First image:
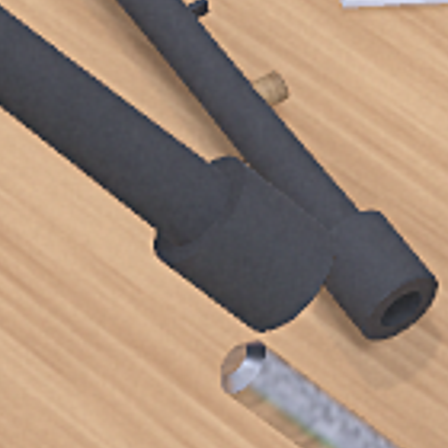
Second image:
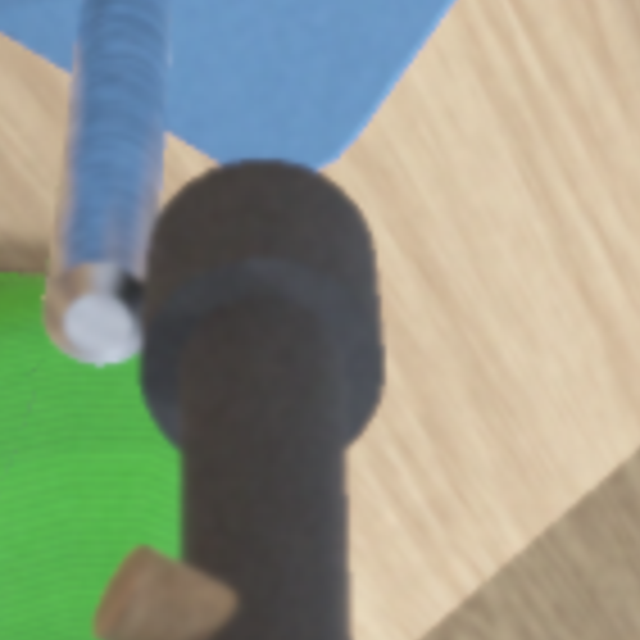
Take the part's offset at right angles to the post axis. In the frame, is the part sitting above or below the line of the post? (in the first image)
Above
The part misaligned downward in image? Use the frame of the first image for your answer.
No
